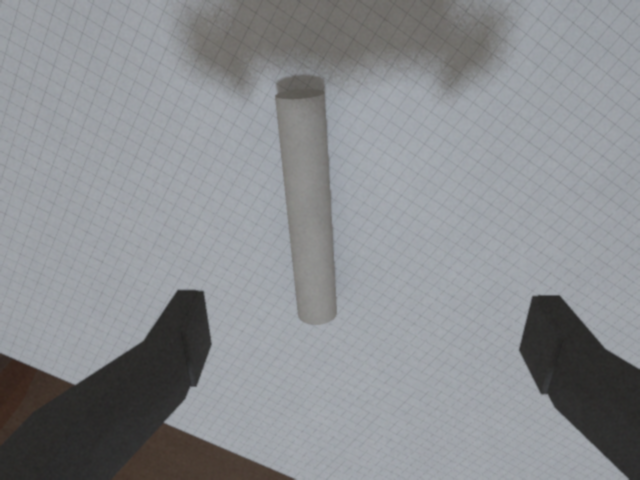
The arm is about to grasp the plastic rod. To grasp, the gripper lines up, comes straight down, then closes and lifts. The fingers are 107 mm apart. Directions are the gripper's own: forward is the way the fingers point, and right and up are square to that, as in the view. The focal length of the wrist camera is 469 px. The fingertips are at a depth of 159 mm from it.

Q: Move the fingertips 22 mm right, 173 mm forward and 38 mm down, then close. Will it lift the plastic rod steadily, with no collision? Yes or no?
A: No

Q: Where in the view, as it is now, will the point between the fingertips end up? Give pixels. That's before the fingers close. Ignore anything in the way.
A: [382, 210]

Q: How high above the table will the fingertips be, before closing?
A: 14 mm
